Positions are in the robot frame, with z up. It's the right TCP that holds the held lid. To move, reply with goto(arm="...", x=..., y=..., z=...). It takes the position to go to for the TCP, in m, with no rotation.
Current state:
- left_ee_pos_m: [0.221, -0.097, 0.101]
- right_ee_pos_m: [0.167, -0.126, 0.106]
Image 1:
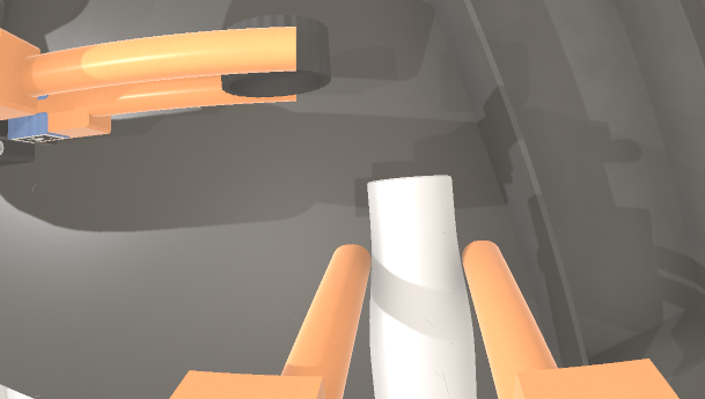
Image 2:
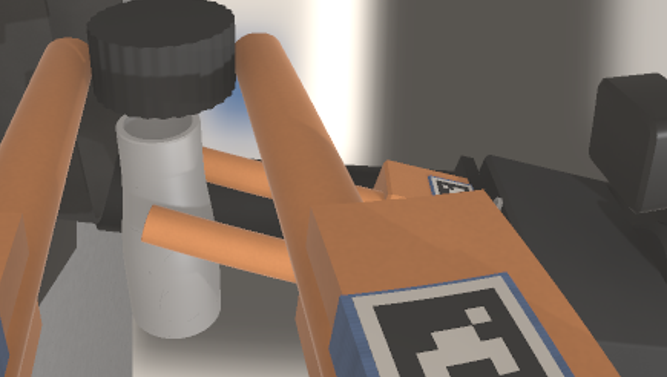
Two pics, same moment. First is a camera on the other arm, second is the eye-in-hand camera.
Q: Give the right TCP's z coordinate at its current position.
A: 0.106
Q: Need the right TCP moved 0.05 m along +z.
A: goto(arm="right", x=0.167, y=-0.126, z=0.156)
